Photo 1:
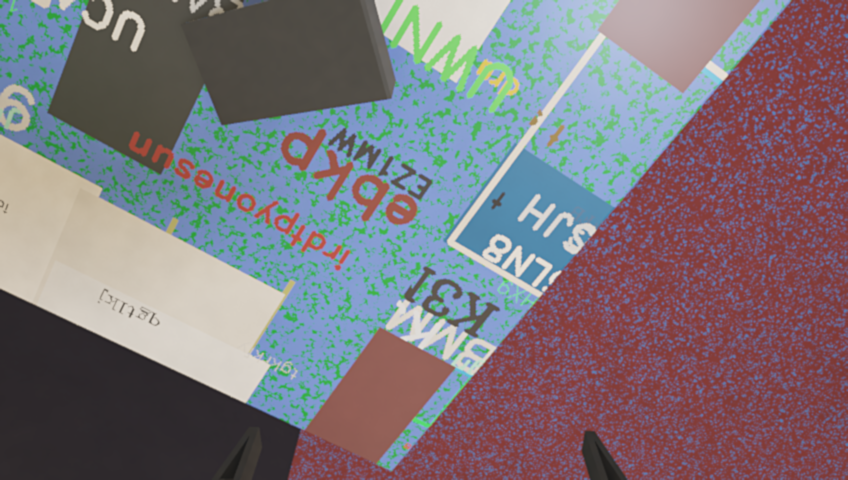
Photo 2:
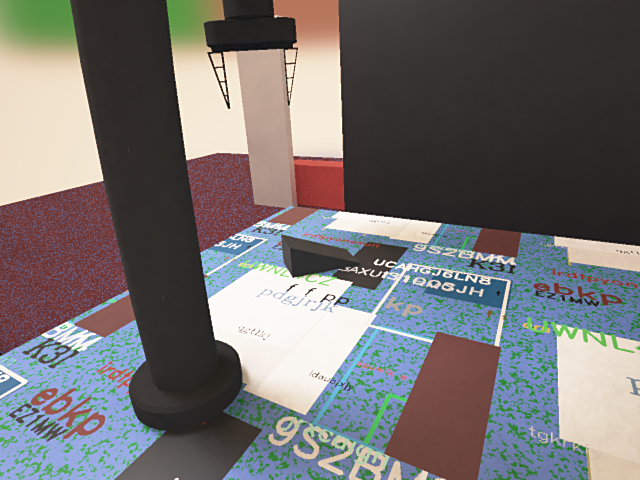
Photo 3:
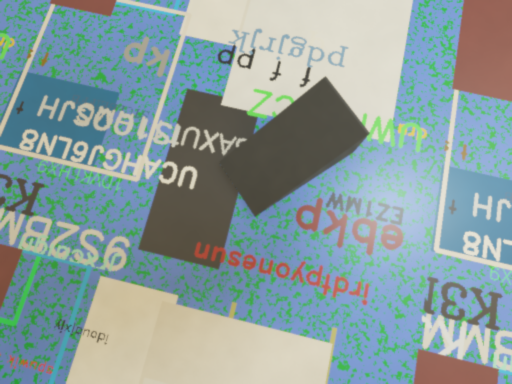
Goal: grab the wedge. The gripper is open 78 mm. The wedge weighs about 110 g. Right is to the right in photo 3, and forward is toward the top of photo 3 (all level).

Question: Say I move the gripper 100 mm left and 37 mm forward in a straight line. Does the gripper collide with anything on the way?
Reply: No
